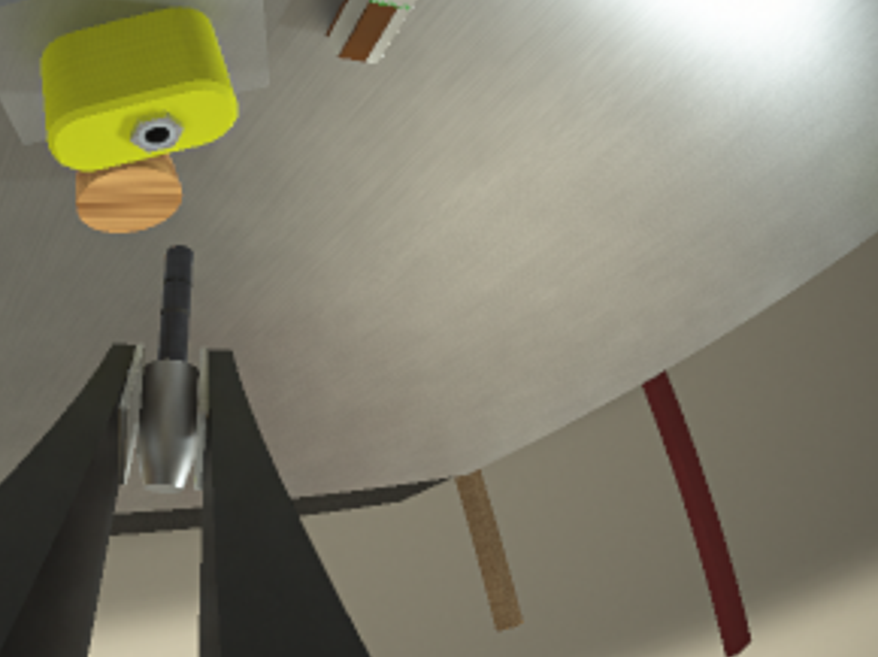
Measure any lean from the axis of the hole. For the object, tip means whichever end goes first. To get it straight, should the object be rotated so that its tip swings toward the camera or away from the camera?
Toward the camera
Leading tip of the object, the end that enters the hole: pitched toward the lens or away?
Away
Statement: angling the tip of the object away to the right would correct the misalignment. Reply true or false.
false
